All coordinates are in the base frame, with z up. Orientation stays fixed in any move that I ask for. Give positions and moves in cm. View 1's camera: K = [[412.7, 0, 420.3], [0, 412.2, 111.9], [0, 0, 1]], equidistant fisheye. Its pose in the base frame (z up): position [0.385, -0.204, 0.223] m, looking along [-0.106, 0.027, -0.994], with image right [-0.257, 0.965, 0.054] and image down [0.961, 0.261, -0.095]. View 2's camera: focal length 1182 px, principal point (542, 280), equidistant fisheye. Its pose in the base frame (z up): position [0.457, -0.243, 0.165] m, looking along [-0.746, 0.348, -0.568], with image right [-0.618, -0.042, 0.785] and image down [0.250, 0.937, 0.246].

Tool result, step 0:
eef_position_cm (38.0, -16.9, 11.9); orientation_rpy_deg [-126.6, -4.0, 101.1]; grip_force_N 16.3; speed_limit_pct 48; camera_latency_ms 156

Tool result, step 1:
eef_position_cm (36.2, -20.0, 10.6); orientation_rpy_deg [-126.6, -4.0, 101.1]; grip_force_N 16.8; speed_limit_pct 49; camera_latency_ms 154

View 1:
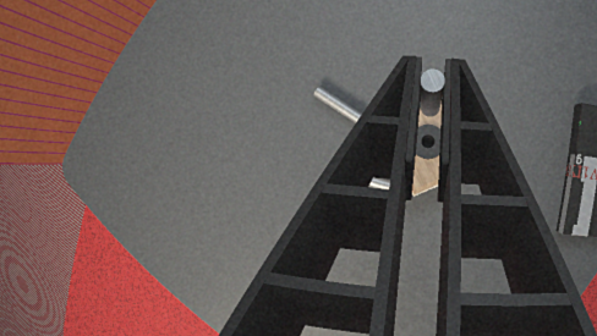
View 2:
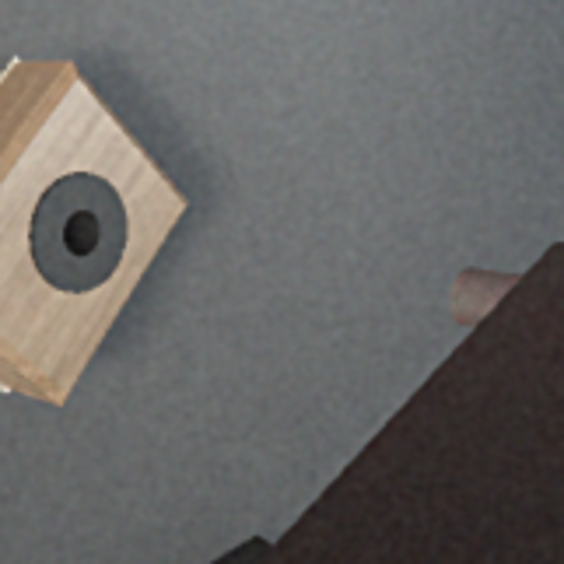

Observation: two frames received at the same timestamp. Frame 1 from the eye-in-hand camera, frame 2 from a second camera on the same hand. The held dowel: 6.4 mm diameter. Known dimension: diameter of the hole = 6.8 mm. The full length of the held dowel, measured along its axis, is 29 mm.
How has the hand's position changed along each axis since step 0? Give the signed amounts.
(-1.8, -3.1, -1.3)

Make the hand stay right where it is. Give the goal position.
(36.2, -20.0, 10.6)
